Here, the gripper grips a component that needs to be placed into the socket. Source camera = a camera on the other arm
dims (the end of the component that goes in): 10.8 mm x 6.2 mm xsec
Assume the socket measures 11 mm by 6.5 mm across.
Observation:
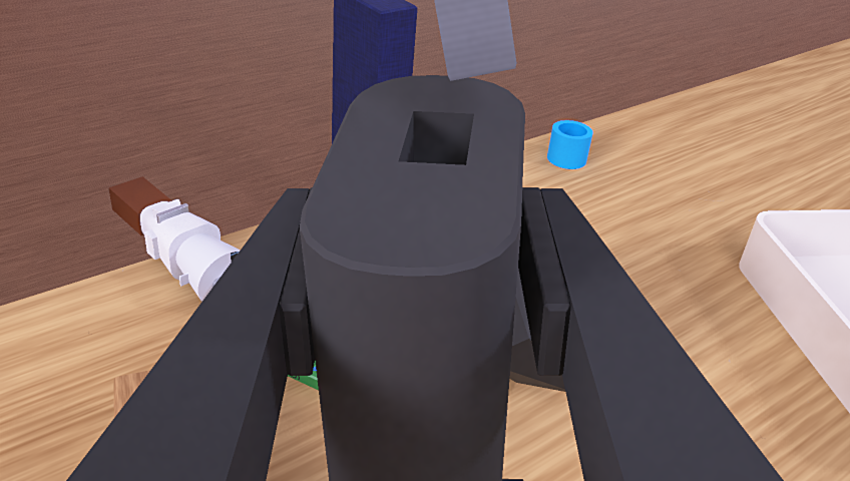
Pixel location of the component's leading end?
x=478, y=62
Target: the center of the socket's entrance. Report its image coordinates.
x=438, y=136
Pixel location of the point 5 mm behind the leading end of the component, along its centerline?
x=470, y=10
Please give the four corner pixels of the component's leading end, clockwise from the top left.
x=446, y=57, x=504, y=46, x=515, y=68, x=450, y=80
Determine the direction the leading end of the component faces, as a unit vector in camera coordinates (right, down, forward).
[0.19, 0.89, 0.41]
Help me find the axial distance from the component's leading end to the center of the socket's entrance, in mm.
7.2
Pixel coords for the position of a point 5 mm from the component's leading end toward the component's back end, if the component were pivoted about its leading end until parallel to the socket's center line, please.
x=480, y=11
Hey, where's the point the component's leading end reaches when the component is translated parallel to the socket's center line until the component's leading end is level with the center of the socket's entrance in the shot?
x=476, y=130
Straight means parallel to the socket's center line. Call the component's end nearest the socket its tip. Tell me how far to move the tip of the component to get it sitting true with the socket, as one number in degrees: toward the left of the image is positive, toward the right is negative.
11°
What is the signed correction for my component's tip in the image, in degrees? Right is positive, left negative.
-11°
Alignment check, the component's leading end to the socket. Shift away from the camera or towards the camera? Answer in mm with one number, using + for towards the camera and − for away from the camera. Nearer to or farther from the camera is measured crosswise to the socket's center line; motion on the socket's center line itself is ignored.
1.5
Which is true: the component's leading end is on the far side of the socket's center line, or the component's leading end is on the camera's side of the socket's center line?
Far side
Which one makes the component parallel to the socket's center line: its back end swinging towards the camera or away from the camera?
Towards
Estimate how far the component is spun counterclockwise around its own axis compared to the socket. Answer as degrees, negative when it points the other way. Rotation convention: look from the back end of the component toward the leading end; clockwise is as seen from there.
8
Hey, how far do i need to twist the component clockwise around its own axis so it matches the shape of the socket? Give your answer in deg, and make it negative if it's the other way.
8
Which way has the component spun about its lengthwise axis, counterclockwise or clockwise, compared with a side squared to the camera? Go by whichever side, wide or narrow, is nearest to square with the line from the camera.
Counterclockwise
